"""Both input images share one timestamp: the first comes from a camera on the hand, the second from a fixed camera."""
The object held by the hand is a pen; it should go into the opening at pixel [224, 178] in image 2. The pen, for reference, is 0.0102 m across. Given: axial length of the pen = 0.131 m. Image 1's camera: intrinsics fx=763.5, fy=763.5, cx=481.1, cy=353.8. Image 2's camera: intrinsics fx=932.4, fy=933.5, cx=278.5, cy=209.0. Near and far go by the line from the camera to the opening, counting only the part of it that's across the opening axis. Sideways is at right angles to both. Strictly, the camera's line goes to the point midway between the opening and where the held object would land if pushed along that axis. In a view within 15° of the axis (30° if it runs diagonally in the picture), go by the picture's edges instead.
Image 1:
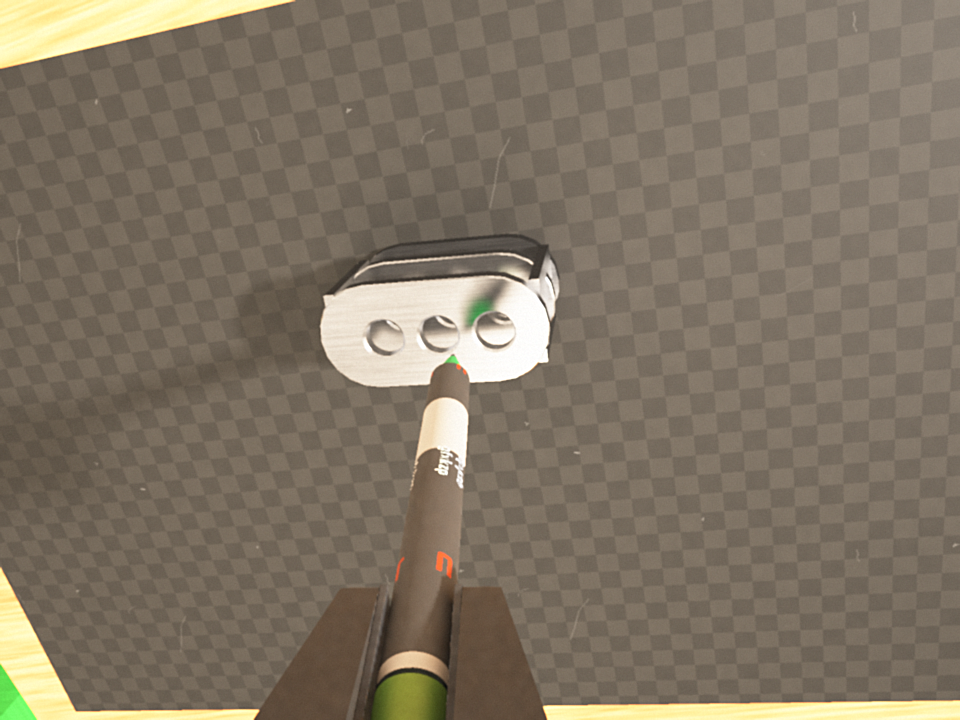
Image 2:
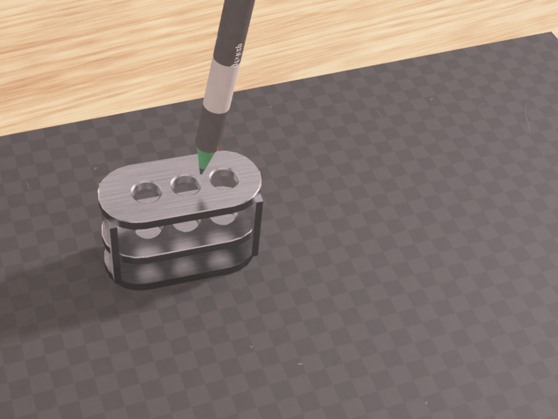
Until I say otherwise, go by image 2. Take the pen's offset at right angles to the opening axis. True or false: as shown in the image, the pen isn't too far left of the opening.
False
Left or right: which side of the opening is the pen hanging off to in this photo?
left
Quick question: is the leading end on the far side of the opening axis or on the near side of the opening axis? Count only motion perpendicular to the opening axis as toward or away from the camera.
Near side
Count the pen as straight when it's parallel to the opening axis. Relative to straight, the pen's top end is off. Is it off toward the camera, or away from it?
away
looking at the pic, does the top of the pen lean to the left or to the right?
right
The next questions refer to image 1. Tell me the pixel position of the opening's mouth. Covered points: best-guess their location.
[494, 332]
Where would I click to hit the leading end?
[453, 354]
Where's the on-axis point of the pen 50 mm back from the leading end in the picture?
[442, 445]
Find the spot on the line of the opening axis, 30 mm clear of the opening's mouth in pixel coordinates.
[477, 377]
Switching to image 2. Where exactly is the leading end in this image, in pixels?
[201, 173]
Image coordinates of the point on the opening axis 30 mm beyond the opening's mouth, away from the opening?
[226, 125]
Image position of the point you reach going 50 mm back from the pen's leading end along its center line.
[222, 78]
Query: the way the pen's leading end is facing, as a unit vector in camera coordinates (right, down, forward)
[-0.22, 0.67, 0.71]
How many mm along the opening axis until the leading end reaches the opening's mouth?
8.3 mm
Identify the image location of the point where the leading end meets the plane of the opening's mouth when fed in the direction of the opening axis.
[200, 187]
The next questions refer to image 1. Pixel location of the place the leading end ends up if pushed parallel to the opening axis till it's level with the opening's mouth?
[458, 343]
